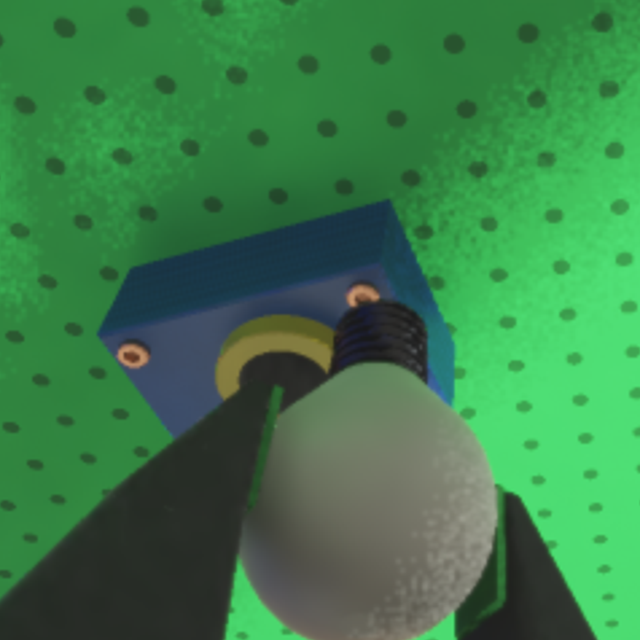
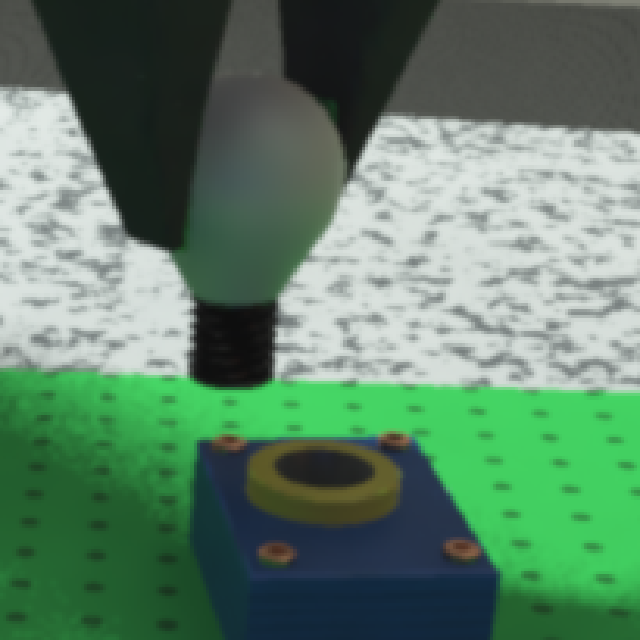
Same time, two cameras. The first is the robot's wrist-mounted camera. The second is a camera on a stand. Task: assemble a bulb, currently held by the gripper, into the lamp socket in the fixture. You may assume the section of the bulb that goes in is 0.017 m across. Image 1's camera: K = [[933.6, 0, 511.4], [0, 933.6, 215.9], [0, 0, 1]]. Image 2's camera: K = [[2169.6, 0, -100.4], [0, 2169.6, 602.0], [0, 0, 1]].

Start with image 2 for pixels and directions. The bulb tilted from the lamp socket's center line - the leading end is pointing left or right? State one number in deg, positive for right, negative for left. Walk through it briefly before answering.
Leading end at (231, 377)
50 mm back along its center line: (244, 113)
If it were straight, that would be at (249, 116)
The difference has a component of 6.0 px left
At about 5.62 px/mm, that's 6.0 / 5.62 = 1.1 mm
Its tail end leans asin(1.1 / 50) = 1° that way, so its leading end points right
Answer: 1
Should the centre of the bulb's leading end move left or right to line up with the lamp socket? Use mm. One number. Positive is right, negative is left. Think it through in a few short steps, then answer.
Leading end at (231, 377), lamp socket at (323, 468)
Gap along the axis ≈ 7.6 mm
Pushed straight in, it lands at (228, 414)
Its miss has a component of 99.3 px left
Scale that way ≈ 5.44 px/mm
Offset = 99.3 / 5.44 = 18.3 mm
Answer: 18.3
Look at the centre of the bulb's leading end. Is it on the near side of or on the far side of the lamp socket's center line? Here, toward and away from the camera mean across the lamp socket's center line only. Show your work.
Image 2: leading end at (231, 377), lamp socket at (323, 468)
Image 1: leading end at (381, 333), lamp socket at (285, 384)
Let g be the gap along the axis, d the offset away from image 2's camera, and s the offset to the right in image 2
s ≈ -18.3 mm
In image 2 it looks 15.7 mm out along the axis: 0.92 g + 0.4 d + 0.01 s = 15.7
In image 1 it looks 14.4 mm across the axis (right is positive): 0.93 d + 0.36 s = 14.4
Solving: g = 7.5 mm, d = 22.6 mm
Answer: Far side
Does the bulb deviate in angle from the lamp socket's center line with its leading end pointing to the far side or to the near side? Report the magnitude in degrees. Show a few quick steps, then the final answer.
Leading end at (231, 377)
50 mm back along its center line: (244, 113)
If it were straight, that would be at (249, 116)
The difference has a component of 3.0 px to the far side
At about 1.44 px/mm, that's 3.0 / 1.44 = 2.1 mm
Its tail end leans asin(2.1 / 50) = 2° that way, so its leading end points to the near side
Answer: Near side, 2 degrees
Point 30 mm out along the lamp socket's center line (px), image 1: (254, 510)
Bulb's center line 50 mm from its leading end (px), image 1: (363, 577)
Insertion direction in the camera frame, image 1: [-0.02, -0.57, 0.82]
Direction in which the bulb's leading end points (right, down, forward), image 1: [-0.07, -0.55, 0.83]
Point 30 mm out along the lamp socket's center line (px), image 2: (338, 310)
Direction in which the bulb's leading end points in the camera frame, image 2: [0.02, 0.91, 0.42]
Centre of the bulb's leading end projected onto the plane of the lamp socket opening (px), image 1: (385, 305)
